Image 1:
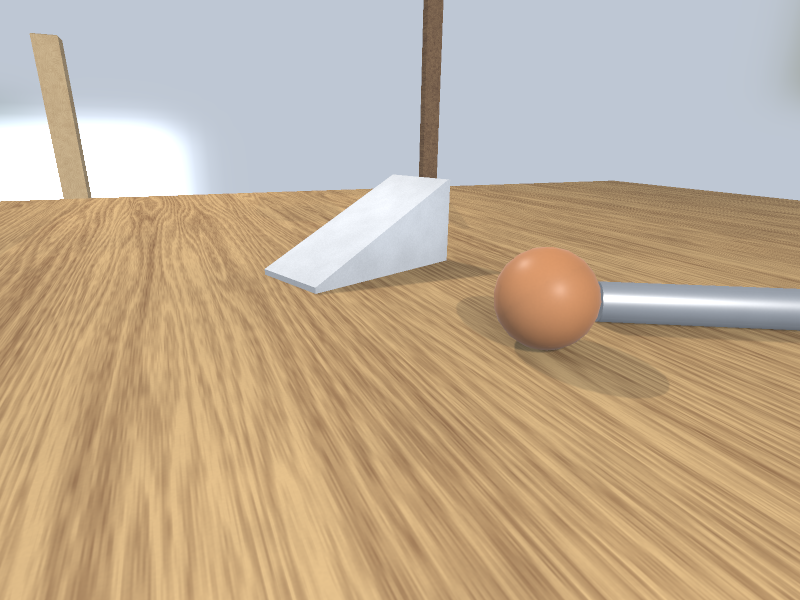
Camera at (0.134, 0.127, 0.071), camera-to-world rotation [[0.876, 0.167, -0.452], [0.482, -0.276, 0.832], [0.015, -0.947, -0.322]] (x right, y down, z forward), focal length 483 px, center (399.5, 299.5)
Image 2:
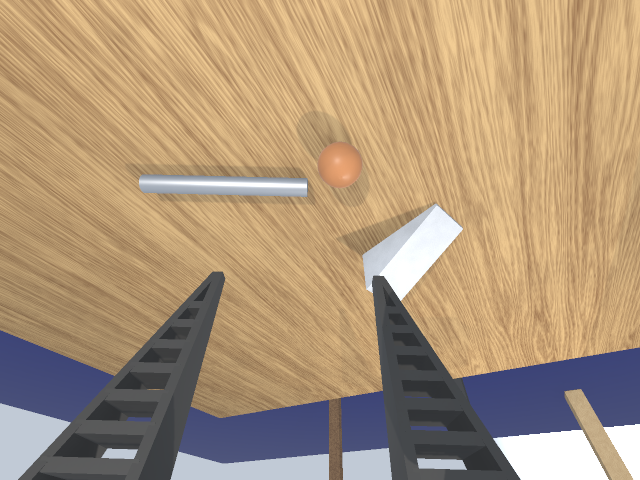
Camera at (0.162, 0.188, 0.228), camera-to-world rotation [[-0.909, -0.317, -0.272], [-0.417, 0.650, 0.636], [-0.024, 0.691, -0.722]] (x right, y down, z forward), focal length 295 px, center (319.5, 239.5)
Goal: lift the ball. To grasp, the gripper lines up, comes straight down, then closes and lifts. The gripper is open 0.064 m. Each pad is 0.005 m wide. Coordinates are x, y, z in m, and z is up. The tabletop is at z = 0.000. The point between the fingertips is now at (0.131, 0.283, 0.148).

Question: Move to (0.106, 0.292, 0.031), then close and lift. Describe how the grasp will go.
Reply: It slips out of the fingers as they lift.

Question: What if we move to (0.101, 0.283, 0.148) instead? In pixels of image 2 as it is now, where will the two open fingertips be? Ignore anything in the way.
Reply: (287, 293) and (427, 297)

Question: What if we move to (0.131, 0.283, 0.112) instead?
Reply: (242, 221) and (365, 224)
